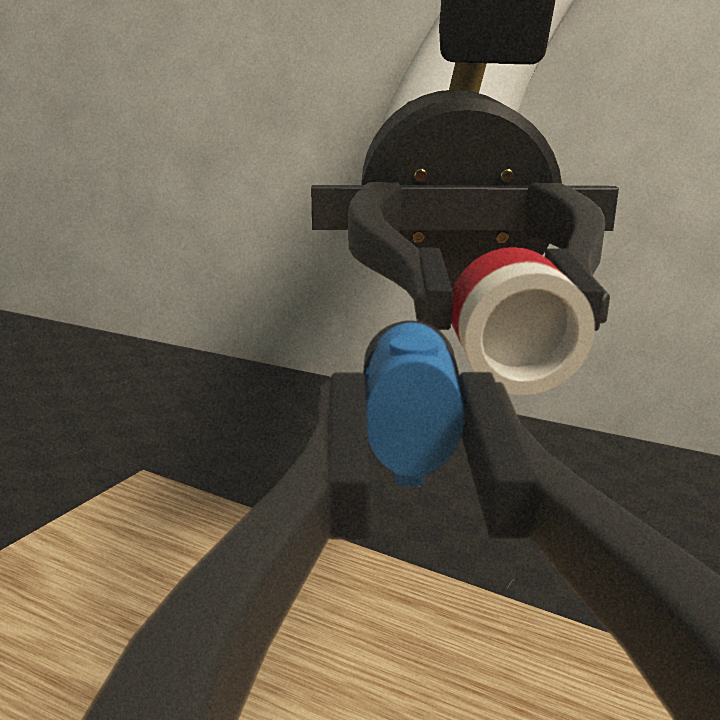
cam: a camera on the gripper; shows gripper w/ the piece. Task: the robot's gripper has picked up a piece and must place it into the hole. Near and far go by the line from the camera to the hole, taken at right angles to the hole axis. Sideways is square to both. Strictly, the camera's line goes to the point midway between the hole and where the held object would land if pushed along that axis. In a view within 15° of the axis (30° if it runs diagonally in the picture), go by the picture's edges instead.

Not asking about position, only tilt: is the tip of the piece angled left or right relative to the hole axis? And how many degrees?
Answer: Right, 3°
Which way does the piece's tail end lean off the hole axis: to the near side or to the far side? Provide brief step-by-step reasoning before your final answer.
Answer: Tip at [409, 362]
30 mm back along its center line: [413, 416]
If it were straight, that would be at [428, 425]
The difference has a component of 14.1 px to the near side
At about 4.65 px/mm, that's 14.1 / 4.65 = 3.0 mm
Its tail end leans asin(3.0 / 30) = 6° that way, so its tip points to the far side
=> Near side
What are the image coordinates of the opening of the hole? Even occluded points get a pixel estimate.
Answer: [530, 336]
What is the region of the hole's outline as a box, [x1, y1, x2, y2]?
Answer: [483, 290, 577, 379]
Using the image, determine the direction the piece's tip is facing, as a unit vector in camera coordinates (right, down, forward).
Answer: [0.03, -0.33, 0.94]
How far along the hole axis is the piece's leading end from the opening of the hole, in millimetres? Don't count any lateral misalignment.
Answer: 6.7 mm
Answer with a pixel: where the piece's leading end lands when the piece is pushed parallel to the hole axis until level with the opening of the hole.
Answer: [406, 351]
